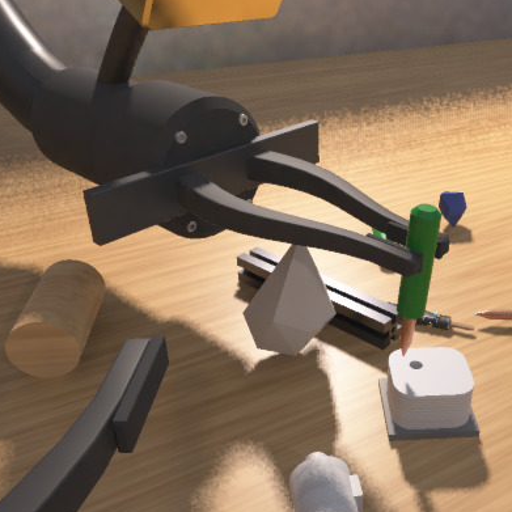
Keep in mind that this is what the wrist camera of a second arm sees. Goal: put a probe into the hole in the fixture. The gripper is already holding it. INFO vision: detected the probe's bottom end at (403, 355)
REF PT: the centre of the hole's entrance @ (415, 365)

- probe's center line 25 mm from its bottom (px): (411, 302)
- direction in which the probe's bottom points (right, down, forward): [-0.09, 0.87, 0.49]
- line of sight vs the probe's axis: 53°
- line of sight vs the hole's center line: 51°
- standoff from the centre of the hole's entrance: 6.4 mm
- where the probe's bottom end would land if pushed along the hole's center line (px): (402, 368)
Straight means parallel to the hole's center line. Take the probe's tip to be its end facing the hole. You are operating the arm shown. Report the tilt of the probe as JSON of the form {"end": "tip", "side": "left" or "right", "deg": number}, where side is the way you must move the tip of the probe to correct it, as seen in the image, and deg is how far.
{"end": "tip", "side": "right", "deg": 4}
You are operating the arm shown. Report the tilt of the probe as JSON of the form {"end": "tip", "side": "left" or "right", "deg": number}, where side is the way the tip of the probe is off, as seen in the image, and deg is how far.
{"end": "tip", "side": "left", "deg": 4}
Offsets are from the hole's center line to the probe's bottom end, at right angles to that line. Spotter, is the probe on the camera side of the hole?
Yes
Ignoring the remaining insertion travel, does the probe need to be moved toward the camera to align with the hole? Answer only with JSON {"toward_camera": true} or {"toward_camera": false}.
{"toward_camera": false}
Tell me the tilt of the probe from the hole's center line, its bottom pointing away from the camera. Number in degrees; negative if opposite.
-1
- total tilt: 4°
